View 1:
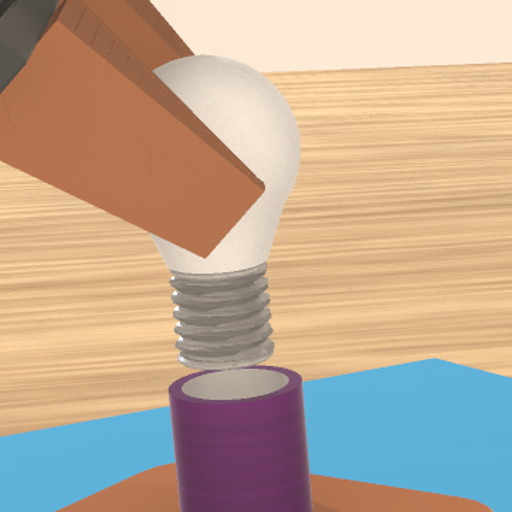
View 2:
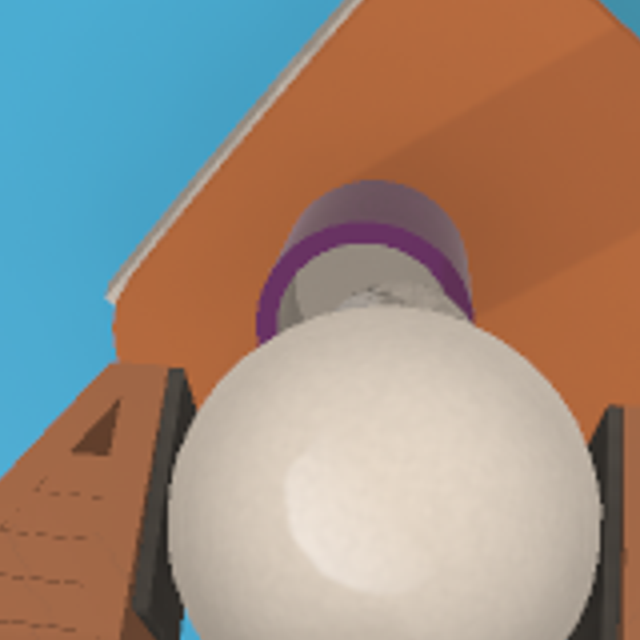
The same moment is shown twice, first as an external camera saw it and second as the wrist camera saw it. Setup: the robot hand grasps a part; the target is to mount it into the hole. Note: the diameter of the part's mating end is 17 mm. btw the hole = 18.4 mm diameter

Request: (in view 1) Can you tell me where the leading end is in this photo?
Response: (226, 357)
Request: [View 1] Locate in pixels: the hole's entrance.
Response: (235, 384)
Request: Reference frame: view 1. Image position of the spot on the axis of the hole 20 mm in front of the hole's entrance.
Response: (225, 272)
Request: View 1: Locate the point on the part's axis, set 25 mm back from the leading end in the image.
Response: (213, 214)
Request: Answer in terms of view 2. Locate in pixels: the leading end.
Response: (398, 359)
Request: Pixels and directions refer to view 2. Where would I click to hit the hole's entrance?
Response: (364, 328)
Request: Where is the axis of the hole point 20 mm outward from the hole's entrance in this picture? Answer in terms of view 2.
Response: (352, 396)
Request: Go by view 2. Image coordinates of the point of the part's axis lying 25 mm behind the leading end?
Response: (389, 460)
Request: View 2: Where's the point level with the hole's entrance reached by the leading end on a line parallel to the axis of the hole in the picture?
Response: (399, 340)
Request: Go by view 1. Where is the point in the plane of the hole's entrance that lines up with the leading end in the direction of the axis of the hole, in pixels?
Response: (229, 390)
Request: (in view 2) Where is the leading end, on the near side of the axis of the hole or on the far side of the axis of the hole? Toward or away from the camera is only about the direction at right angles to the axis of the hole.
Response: Far side
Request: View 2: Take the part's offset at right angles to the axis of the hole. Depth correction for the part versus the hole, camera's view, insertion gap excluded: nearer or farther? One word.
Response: nearer
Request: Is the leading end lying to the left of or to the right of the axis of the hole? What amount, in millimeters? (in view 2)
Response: Right, 3.8 mm
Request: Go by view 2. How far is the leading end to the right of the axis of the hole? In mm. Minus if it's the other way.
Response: 3.8
